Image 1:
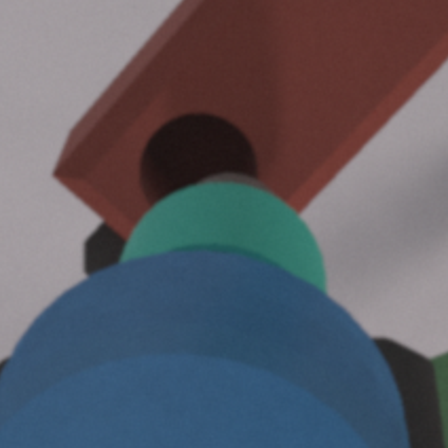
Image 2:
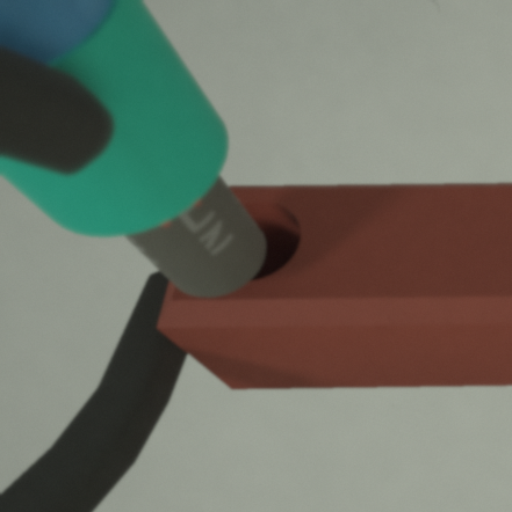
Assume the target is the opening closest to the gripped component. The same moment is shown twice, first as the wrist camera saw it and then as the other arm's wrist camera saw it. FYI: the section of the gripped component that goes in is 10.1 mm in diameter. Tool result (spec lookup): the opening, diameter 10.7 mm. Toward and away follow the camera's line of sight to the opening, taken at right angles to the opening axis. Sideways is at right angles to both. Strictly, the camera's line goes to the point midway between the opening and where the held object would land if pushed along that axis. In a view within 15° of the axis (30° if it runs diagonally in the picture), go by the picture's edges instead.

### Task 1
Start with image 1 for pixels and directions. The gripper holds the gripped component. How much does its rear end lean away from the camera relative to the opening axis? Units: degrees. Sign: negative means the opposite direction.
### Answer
0
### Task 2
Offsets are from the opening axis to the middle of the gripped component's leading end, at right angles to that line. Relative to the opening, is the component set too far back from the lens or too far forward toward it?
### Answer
Too far back from the lens, 4.0 mm.
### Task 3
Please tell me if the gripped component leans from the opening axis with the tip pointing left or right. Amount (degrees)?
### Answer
Right, 3 deg
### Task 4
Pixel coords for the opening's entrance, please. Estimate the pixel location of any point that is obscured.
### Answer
(198, 173)
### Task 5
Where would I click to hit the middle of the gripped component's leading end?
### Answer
(230, 228)
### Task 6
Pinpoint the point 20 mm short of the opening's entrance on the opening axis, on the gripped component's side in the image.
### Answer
(197, 239)
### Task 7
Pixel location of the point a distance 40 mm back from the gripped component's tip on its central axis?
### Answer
(202, 417)
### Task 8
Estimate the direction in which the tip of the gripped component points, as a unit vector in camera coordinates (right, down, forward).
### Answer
[0.05, -0.46, 0.89]
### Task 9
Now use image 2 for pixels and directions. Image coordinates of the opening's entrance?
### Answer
(252, 240)
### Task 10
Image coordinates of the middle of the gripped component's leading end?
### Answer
(219, 258)
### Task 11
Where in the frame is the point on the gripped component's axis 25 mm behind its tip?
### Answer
(56, 71)
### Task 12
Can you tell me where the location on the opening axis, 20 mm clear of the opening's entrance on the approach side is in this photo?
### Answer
(158, 116)
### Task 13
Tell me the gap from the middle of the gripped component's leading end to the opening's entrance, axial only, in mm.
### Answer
3.9 mm
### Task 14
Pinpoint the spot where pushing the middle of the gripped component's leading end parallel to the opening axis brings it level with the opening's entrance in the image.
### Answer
(235, 277)
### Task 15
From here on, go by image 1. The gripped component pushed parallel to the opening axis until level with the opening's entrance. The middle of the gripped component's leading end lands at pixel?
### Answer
(230, 216)
